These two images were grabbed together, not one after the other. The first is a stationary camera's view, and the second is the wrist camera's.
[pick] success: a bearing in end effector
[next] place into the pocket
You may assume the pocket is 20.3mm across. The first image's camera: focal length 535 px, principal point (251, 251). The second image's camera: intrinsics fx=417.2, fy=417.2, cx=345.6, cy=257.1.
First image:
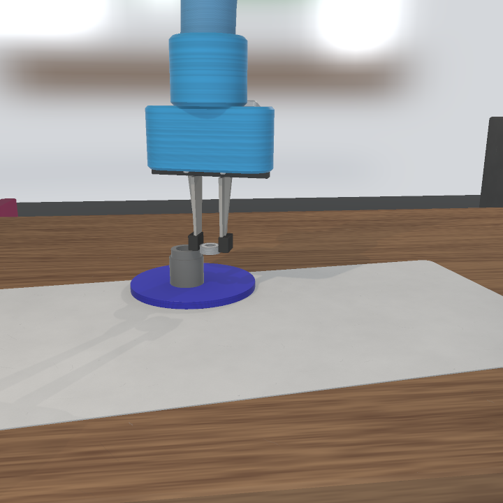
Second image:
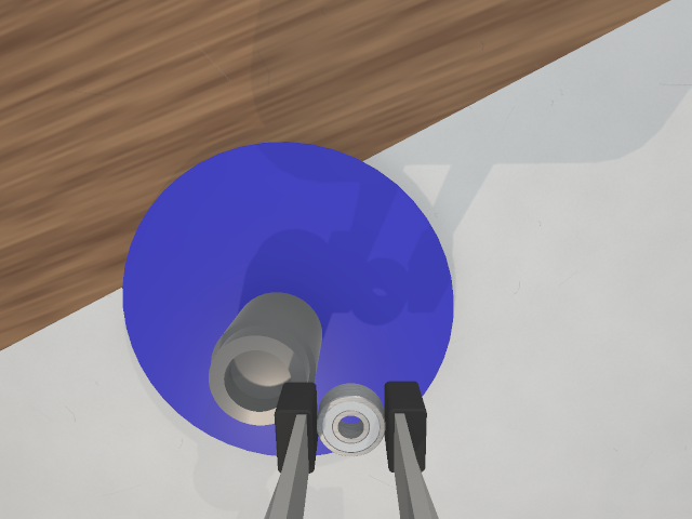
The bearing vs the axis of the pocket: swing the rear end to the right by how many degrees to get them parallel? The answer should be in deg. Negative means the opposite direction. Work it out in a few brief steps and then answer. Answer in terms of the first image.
Leading end at (210, 252)
10 mm back along its center line: (210, 242)
If it were straight, that would be at (210, 242)
The difference has a component of 0.0 px to the left
At about 1.06 px/mm, that's 0.0 / 1.06 = 0.0 mm
Its rear end leans asin(0.0 / 10) = 0° that way
Final answer: 0

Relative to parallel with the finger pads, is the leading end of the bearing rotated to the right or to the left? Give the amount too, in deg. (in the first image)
Can't tell exactly from this view: somewhere between 25° left and 8° right. I'd look again from closer, or from another side.

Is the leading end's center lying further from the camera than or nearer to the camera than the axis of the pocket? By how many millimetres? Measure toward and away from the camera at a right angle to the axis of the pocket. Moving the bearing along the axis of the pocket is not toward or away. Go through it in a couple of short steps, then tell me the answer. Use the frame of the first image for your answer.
The first image: leading end at (210, 252), pocket at (186, 248)
The second image: leading end at (351, 413), pocket at (257, 381)
Let g be the gap along the axis, d the offset away from the first image's camera, and s the offset to the right in the first image
s ≈ 23.1 mm
In the first image it looks -4.5 mm out along the axis: 0.97 g + 0.25 d - 0.01 s = -4.5
In the second image it looks -1.8 mm out along the axis: 0.53 g - 0.62 d - 0.59 s = -1.8
Solving: g = 0.4 mm, d = -18.7 mm
Final answer: Nearer, 18.7 mm
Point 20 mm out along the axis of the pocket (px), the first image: (185, 228)
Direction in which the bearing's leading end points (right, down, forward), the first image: [0.00, 0.97, 0.26]
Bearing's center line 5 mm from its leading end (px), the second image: (350, 423)
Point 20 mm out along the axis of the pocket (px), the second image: (239, 422)
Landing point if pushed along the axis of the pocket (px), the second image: (351, 412)
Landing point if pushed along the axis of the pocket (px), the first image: (210, 252)

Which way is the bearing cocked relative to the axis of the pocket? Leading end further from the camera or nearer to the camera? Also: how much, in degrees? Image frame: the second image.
0°

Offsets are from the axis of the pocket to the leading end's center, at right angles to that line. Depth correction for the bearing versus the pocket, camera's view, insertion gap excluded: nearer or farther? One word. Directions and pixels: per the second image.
nearer

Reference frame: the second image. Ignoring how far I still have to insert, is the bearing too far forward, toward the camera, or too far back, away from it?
It's too far back.
